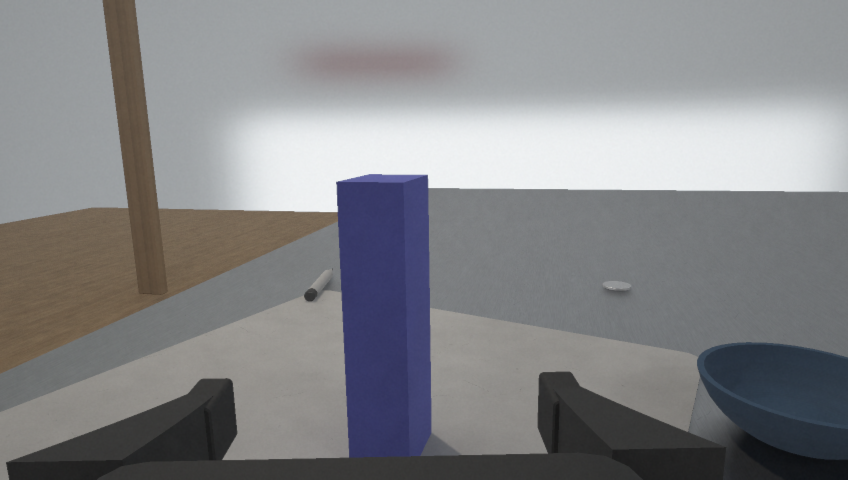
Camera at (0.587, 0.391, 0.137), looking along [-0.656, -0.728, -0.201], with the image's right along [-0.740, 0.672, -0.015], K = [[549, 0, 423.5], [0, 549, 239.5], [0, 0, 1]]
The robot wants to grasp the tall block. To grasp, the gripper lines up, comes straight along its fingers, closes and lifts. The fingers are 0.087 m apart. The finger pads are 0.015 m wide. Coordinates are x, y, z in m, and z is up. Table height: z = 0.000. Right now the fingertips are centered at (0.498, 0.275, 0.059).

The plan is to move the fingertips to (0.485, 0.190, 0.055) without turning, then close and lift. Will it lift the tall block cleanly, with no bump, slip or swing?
No

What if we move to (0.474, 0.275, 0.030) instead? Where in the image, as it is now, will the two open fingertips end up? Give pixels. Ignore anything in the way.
(312, 464) and (578, 458)

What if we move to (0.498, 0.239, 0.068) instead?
(186, 342) and (448, 337)

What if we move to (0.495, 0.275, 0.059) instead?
(243, 404) and (542, 398)

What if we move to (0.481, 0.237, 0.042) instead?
(240, 396) and (479, 391)
